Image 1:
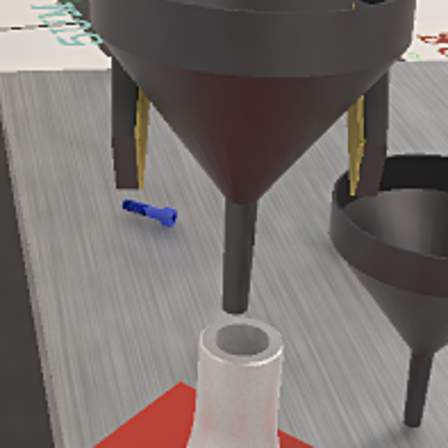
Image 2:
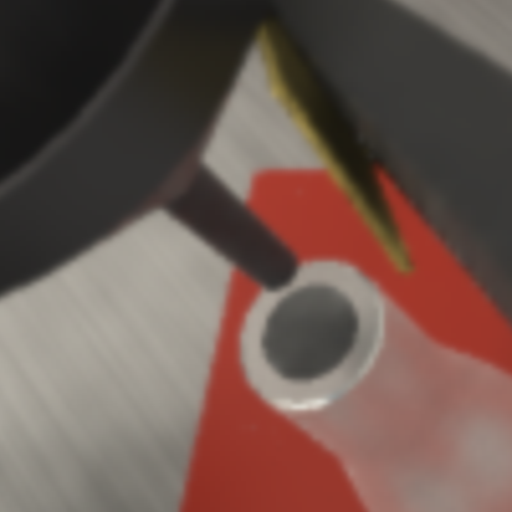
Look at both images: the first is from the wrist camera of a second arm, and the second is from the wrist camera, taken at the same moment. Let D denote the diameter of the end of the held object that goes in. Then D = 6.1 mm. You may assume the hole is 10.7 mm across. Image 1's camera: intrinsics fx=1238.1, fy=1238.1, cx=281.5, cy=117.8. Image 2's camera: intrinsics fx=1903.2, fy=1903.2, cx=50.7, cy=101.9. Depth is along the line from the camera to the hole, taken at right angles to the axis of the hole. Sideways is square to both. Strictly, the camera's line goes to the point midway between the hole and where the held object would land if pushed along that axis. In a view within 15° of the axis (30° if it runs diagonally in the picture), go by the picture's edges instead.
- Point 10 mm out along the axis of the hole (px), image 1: (245, 295)
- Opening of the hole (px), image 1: (242, 339)
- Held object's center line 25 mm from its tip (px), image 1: (242, 186)
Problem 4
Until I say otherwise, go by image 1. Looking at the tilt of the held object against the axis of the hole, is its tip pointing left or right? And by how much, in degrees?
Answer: 1° right
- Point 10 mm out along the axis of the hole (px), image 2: (263, 292)
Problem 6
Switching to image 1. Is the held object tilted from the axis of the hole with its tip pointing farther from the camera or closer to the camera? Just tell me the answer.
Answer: Closer
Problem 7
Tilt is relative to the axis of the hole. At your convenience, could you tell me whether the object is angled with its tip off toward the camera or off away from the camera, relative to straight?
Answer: Toward
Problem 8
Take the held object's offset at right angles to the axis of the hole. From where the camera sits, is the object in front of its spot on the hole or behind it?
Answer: in front
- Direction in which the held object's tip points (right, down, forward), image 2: [0.52, 0.45, 0.73]
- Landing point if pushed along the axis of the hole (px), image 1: (232, 346)
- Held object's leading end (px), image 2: (276, 268)
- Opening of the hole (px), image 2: (309, 332)
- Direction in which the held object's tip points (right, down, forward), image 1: [-0.07, 0.93, 0.37]
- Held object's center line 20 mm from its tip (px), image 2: (181, 184)
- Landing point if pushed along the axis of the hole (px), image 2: (315, 303)
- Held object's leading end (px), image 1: (235, 307)
